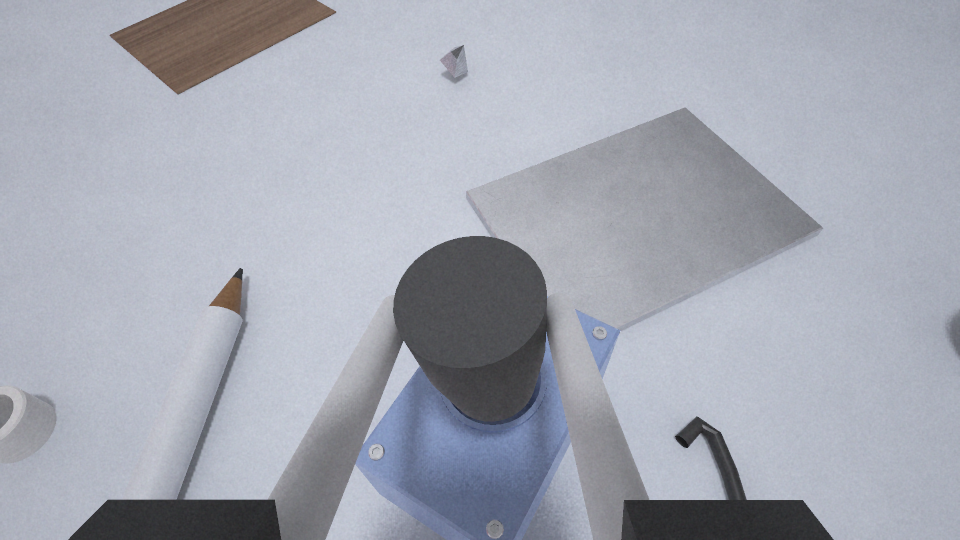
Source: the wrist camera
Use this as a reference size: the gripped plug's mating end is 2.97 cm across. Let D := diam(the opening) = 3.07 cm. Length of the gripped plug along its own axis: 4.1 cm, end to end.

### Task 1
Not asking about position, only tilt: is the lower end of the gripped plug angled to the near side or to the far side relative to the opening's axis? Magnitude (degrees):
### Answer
0°
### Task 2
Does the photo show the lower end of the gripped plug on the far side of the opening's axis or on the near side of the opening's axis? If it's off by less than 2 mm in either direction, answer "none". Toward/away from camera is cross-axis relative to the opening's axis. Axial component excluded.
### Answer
near side
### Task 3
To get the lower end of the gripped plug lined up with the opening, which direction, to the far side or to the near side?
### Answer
far side
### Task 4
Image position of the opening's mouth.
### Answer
(492, 377)
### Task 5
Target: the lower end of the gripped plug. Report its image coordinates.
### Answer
(491, 378)
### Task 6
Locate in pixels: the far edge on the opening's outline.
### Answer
(490, 334)
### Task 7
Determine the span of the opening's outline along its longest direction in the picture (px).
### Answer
96 px
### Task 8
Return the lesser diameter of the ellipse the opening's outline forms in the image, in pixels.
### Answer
89 px
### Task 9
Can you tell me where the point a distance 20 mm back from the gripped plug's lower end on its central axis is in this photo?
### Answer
(481, 343)
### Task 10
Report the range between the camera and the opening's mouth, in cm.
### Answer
17.3 cm
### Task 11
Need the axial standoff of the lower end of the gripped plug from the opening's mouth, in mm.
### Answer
26.8 mm
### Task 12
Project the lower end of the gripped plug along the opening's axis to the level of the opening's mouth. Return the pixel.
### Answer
(493, 414)
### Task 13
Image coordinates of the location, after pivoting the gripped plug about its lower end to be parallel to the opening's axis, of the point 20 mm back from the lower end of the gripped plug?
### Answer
(490, 343)
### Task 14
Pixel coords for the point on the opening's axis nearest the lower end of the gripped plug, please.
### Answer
(491, 337)
